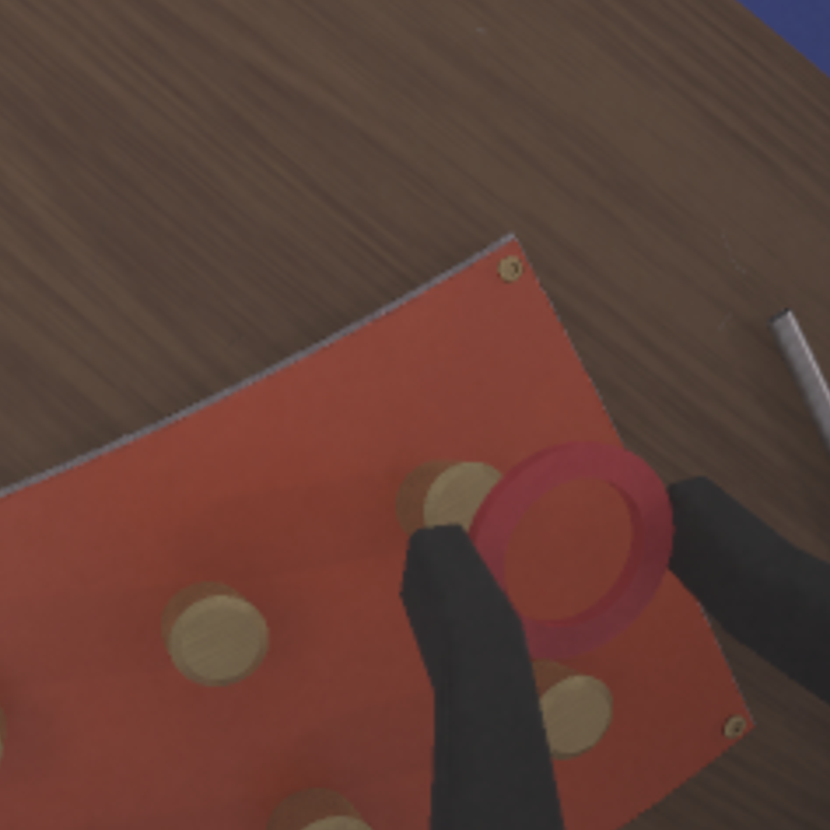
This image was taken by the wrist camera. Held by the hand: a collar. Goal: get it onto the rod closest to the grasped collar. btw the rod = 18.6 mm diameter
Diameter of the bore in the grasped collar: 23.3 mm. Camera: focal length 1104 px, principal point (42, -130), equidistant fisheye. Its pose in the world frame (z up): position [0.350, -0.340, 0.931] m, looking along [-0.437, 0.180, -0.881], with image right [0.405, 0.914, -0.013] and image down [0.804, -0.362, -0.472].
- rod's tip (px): (472, 508)
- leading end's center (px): (564, 548)
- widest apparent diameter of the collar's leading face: 227 px
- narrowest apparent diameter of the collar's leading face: 181 px
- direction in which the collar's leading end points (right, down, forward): [0.00, 0.35, 0.94]
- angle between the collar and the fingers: 21 degrees
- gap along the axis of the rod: 52.8 mm
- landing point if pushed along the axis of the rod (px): (448, 524)
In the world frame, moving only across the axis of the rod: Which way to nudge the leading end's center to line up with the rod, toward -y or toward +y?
+y
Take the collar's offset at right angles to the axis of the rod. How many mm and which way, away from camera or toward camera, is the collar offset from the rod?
3.9 mm toward the camera.
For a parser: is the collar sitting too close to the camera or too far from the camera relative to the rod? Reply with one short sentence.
It is too close to the camera.
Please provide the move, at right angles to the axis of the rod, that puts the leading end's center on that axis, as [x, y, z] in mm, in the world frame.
[-0.3, 5.7, 0.0]
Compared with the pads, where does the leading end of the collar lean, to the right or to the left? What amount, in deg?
Unclear from this view: probably between 4 degrees left and 30 degrees right. A closer look or another angle would help.
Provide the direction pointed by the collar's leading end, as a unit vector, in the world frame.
[-0.12, 0.04, -0.99]
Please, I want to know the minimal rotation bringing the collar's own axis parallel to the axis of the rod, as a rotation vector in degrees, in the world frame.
[-3, -7, 0]
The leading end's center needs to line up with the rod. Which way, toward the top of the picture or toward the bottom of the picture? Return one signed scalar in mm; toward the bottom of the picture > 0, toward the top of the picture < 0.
-4.1
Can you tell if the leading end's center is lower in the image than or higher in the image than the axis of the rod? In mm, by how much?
4.1 mm lower
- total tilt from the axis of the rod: 7 degrees
